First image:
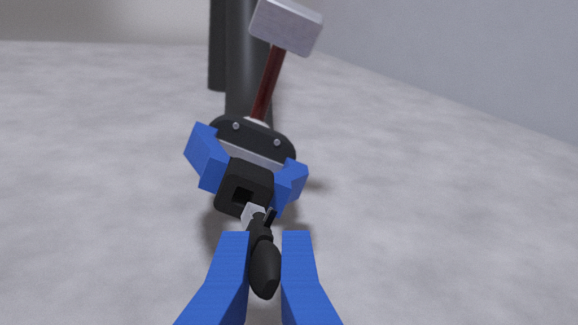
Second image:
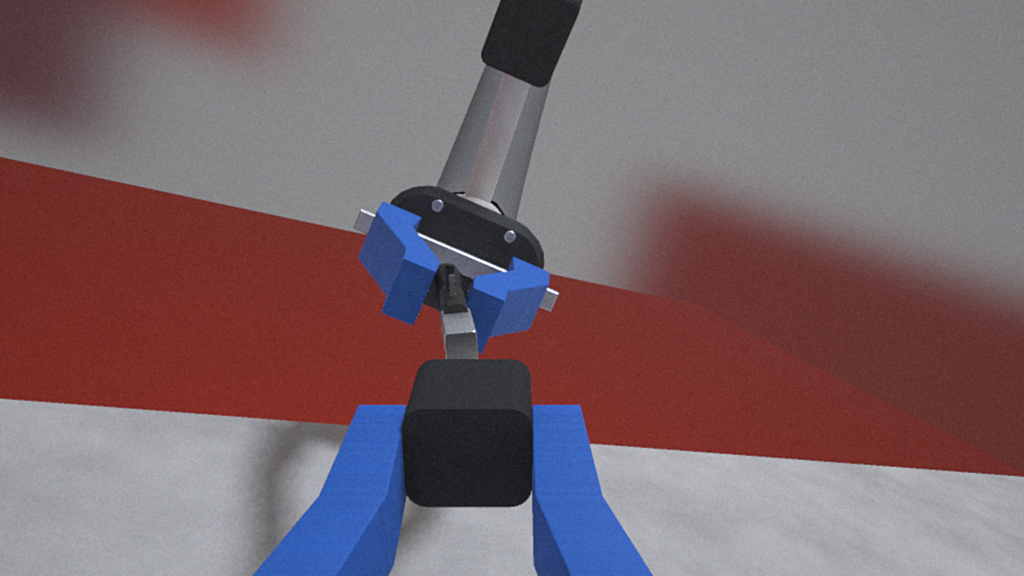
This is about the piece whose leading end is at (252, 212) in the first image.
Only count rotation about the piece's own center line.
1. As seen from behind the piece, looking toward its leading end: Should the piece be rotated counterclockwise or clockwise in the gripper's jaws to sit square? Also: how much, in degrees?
Counterclockwise, 26.5 deg
